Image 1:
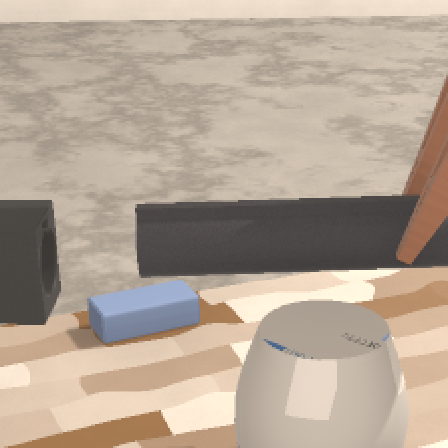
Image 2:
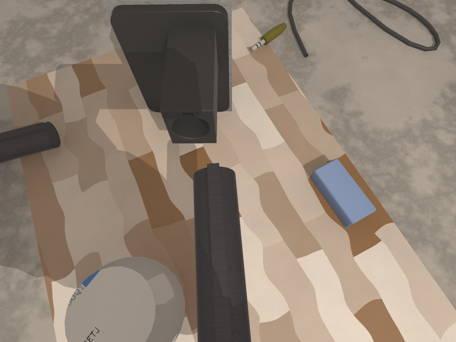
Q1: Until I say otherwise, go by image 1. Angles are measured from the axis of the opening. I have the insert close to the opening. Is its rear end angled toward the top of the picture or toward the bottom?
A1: Top
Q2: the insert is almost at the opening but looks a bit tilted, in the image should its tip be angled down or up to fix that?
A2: its tip should be angled up.
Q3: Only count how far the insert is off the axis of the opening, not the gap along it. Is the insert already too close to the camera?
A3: No
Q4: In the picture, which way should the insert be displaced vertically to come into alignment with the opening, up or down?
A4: Down
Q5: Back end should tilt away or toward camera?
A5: toward
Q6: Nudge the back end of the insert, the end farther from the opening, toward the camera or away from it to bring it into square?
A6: Toward the camera
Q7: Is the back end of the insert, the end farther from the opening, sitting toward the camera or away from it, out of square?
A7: Away from it
